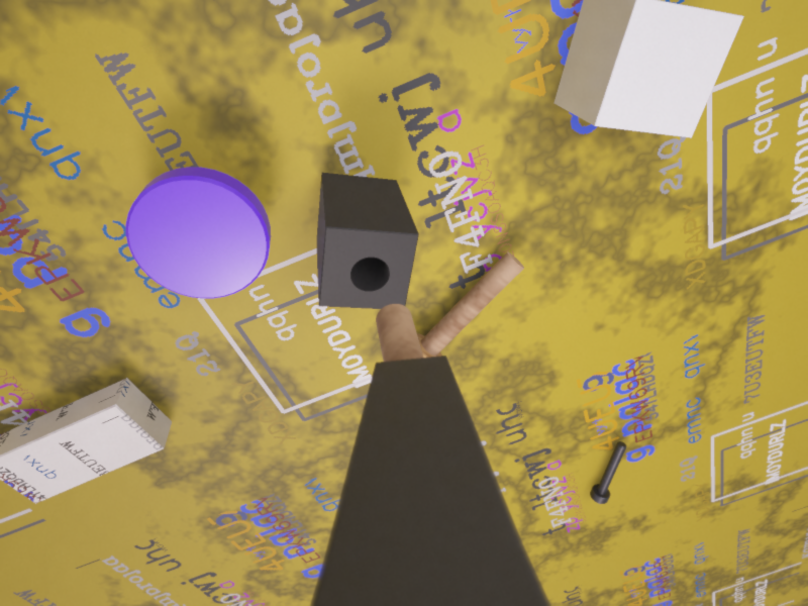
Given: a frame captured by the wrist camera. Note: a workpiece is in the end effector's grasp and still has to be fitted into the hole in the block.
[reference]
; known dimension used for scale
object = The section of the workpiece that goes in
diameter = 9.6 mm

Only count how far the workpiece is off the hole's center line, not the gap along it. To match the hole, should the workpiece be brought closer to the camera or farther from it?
Farther

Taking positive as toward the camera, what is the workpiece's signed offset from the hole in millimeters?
+1.1 mm

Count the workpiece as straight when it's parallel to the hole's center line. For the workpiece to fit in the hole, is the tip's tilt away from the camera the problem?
No

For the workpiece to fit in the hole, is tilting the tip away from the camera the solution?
Yes
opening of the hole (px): (370, 274)
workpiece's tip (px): (393, 318)
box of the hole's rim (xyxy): [350, 257, 389, 291]
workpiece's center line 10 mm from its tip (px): (399, 342)
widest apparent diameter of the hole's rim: 40 px
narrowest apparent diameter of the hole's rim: 34 px
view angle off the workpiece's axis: 38°

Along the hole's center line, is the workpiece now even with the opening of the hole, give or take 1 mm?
no
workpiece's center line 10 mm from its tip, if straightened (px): (399, 341)
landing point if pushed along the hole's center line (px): (381, 269)
